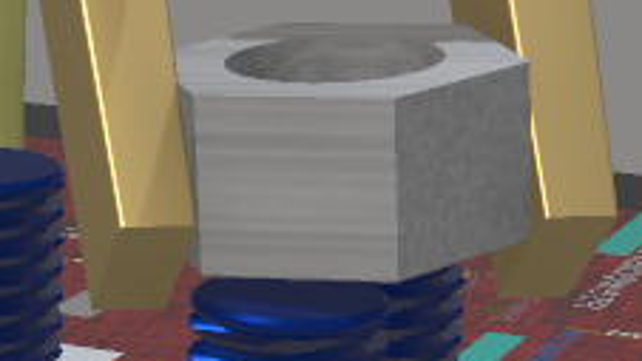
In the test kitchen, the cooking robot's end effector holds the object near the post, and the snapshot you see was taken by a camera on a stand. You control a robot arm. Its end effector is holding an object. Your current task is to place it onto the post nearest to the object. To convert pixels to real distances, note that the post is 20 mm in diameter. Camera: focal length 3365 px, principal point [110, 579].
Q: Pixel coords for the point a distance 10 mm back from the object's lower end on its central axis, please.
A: [336, 132]
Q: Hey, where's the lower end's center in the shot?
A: [339, 234]
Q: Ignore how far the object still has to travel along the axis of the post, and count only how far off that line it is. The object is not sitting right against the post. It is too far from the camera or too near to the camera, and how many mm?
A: Too far from the camera, by 2 mm.
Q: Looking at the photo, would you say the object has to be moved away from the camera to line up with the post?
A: No
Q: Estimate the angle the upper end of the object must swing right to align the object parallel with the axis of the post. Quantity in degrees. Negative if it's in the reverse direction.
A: 4
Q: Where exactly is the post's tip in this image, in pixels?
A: [290, 293]
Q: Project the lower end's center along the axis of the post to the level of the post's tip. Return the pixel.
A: [336, 289]
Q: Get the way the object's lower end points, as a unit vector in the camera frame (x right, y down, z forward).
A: [0.05, 0.93, 0.35]
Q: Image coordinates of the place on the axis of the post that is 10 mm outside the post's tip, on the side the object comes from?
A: [295, 191]
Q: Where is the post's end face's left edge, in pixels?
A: [196, 289]
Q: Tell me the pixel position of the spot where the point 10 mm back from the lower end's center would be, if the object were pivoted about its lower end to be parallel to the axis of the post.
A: [344, 131]
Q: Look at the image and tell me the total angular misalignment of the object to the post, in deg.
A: 4
